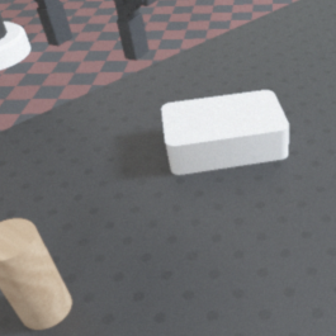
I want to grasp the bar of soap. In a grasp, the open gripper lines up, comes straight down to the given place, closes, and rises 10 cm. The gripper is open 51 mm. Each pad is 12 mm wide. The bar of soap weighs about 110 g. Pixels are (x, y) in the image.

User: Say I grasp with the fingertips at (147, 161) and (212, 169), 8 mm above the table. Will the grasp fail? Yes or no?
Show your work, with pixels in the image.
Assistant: Way in: clear.
The fingers overlap it by 19 mm from their tips.
They meet a corner or a slope.
That's too steep for friction to hold.
Answer: Yes
